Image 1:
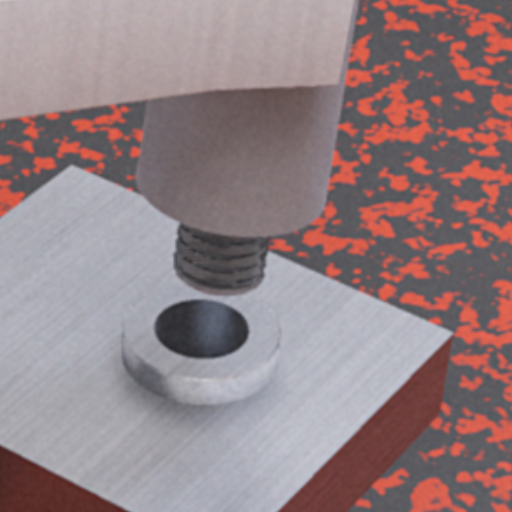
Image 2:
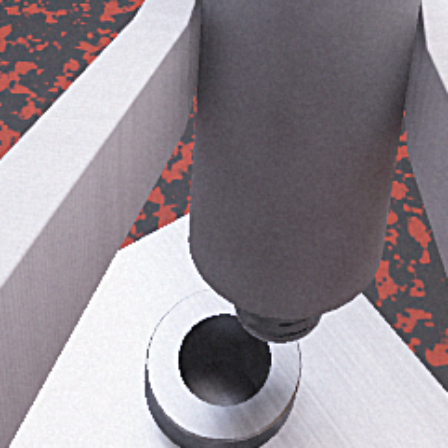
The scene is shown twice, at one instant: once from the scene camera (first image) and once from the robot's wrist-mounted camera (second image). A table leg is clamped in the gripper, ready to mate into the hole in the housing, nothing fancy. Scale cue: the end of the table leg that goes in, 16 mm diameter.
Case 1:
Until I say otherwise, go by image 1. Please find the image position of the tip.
(217, 273)
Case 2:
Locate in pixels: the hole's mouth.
(201, 328)
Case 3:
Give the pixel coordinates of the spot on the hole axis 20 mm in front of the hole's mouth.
(207, 238)
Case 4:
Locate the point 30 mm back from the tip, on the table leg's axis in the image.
(242, 116)
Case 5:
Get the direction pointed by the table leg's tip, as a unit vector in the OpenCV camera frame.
[-0.12, 0.80, 0.59]
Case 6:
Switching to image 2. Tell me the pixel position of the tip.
(278, 304)
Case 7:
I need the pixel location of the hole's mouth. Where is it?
(225, 357)
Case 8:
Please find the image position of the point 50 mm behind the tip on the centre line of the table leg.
(303, 66)
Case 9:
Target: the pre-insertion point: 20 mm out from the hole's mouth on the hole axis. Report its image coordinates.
(237, 292)
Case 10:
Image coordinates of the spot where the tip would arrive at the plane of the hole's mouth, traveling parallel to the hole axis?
(265, 362)
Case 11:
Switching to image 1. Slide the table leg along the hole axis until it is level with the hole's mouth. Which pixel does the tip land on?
(212, 354)
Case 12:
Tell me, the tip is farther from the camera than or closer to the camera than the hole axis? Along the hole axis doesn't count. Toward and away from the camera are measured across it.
closer
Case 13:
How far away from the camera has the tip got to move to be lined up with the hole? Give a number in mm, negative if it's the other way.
7
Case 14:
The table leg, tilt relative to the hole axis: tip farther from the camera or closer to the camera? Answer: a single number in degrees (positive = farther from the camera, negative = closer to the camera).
-6
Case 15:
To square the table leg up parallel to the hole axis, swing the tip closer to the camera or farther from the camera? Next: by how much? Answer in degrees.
farther, 6°
